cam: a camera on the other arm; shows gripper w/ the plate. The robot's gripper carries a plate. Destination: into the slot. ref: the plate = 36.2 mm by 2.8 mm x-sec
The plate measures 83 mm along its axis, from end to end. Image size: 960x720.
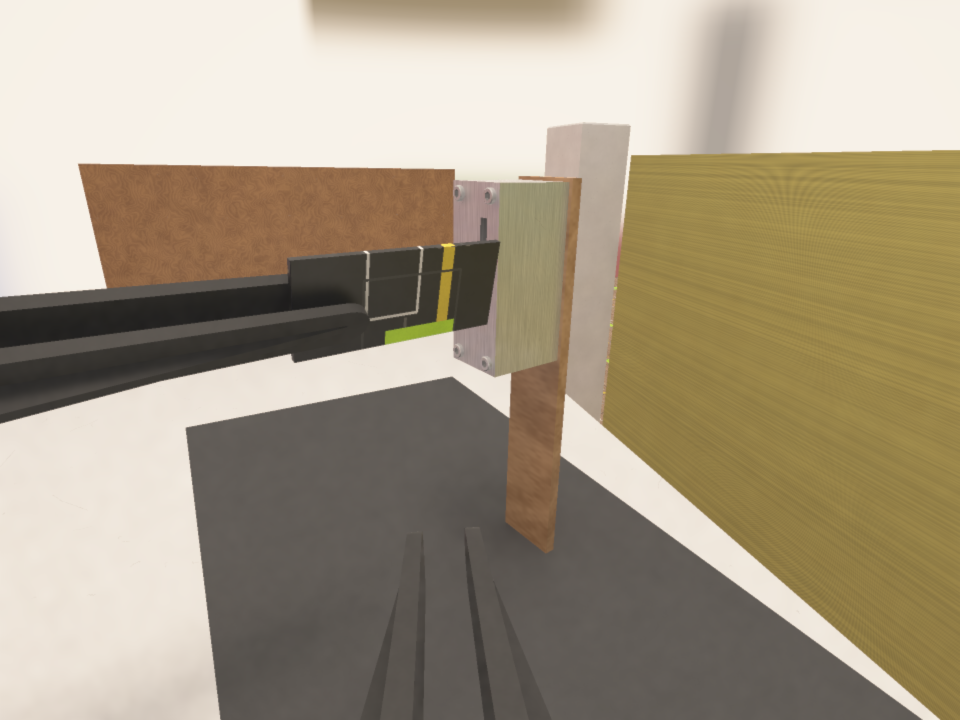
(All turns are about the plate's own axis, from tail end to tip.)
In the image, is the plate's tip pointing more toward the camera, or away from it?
away

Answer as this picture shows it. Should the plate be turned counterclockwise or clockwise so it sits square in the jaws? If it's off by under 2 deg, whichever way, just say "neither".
clockwise
